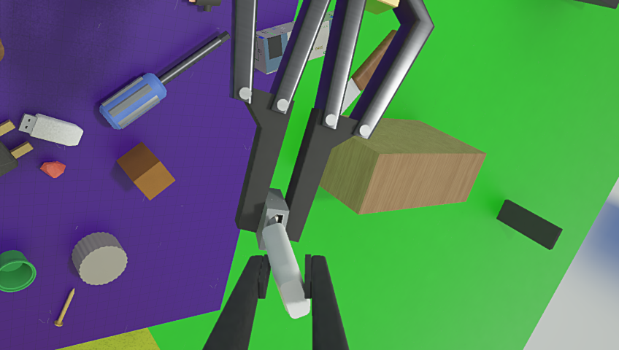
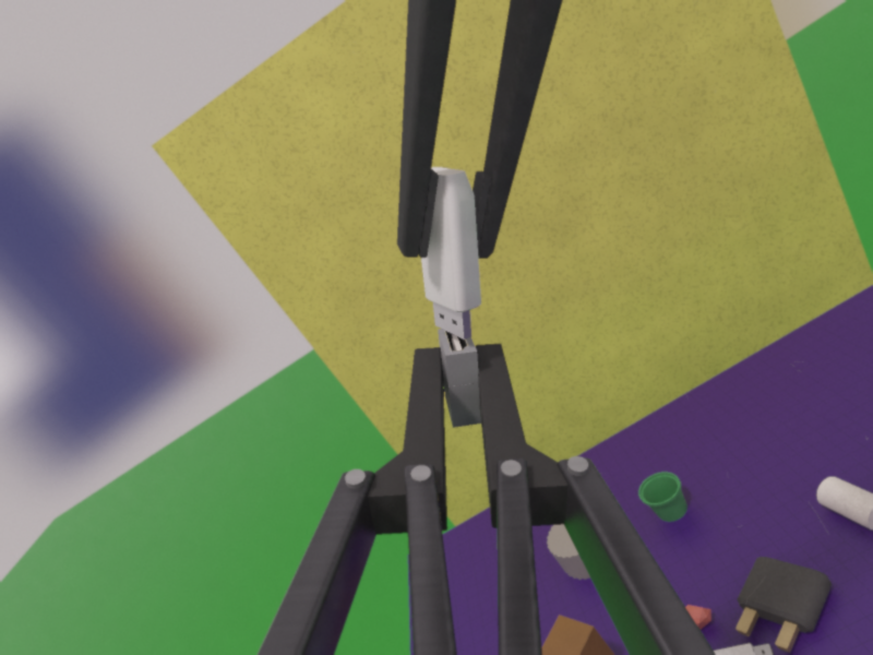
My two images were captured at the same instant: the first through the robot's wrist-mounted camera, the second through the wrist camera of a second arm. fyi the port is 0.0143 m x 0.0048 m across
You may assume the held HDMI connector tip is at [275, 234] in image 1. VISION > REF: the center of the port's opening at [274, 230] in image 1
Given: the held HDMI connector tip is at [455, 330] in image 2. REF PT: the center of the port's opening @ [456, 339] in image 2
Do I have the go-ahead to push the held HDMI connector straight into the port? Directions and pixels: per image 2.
Not yet. Twist the held HDMI connector 29 degrees clockwise, as seen from its back end. Then guide it straight in.
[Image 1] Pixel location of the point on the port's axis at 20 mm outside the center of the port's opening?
[281, 255]
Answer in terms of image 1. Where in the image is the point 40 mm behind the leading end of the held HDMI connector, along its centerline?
[292, 290]
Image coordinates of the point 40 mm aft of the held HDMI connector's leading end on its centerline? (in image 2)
[443, 191]
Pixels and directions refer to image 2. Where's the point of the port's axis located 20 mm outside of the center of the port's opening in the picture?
[450, 274]
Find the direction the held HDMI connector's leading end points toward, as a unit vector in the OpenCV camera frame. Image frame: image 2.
[0.09, 0.90, 0.43]
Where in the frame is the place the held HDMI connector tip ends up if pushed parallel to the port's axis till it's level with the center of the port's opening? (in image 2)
[456, 339]
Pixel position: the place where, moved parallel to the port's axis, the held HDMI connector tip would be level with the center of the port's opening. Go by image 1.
[274, 230]
